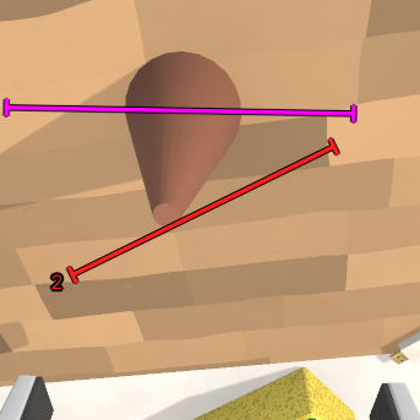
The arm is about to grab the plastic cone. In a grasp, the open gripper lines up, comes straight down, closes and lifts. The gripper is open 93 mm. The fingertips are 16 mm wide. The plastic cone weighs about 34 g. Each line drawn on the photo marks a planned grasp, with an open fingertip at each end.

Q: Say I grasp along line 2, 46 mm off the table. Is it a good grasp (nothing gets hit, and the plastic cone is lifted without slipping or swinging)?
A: No.
